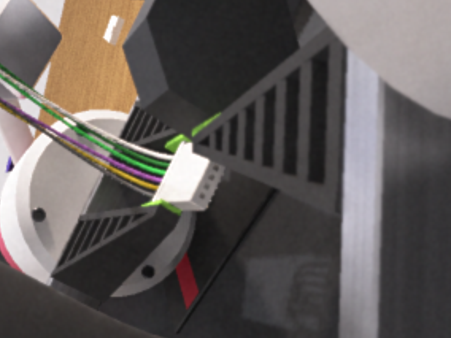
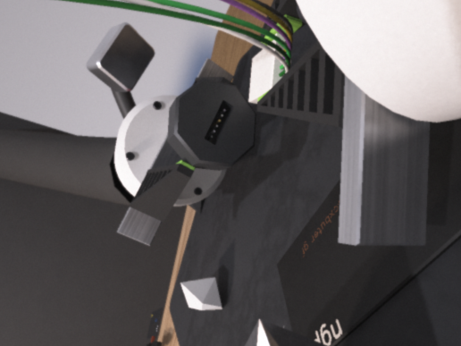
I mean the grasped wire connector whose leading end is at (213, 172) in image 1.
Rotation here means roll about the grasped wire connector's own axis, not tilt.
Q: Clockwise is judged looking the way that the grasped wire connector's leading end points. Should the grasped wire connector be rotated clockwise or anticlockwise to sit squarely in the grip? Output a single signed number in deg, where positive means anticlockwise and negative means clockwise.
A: 0
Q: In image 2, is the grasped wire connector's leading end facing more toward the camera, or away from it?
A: Away
